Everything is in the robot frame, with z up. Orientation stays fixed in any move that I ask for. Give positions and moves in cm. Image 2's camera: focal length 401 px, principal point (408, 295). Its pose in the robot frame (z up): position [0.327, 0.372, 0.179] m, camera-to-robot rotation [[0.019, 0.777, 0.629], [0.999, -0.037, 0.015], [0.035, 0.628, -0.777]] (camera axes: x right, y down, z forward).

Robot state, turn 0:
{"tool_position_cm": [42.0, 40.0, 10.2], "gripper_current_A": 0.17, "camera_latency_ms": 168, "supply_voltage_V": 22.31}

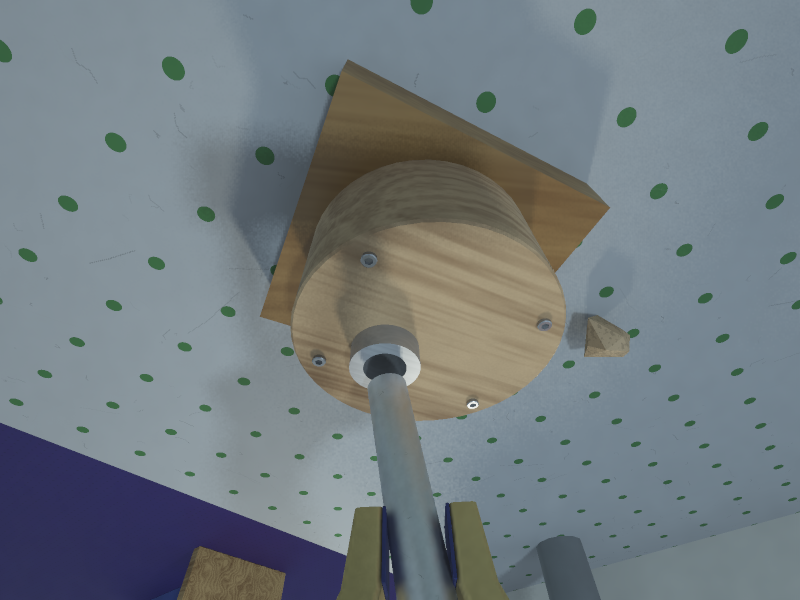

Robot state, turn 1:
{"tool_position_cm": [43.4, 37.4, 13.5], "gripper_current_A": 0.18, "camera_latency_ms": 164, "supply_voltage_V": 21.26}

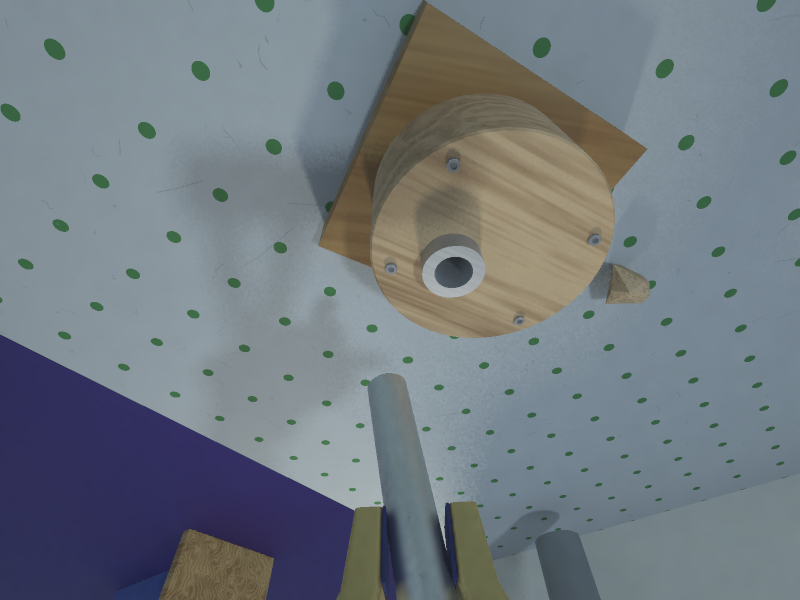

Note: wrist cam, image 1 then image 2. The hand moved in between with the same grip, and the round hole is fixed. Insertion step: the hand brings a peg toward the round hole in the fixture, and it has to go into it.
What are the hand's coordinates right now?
[43.4, 37.4, 13.5]
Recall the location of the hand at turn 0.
[42.0, 40.0, 10.2]
